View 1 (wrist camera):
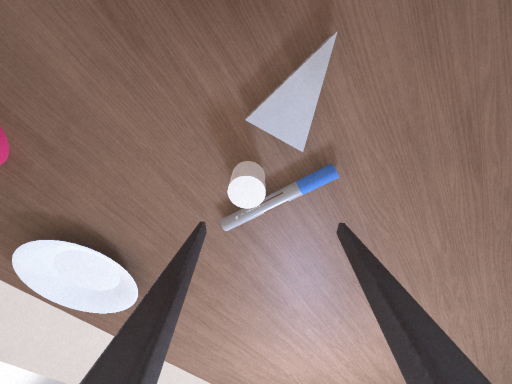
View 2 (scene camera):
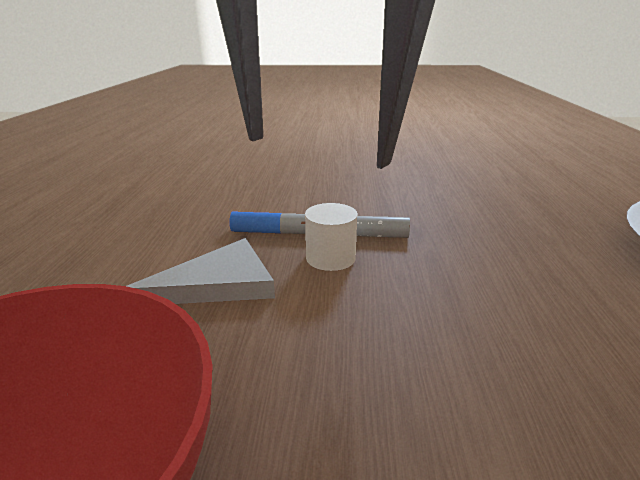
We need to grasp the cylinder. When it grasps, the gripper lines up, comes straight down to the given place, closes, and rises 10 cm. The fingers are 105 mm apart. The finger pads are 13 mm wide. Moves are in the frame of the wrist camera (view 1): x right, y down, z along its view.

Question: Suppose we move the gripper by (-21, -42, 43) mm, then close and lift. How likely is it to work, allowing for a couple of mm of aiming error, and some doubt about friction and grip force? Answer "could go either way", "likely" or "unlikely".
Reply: likely

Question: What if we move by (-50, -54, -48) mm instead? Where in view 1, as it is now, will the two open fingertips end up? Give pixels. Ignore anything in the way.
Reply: (95, 145) and (283, 145)

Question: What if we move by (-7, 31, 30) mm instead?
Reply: (207, 253) and (317, 254)

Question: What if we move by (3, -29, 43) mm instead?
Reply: (219, 190) and (322, 191)

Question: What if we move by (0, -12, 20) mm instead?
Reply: (211, 209) and (328, 210)
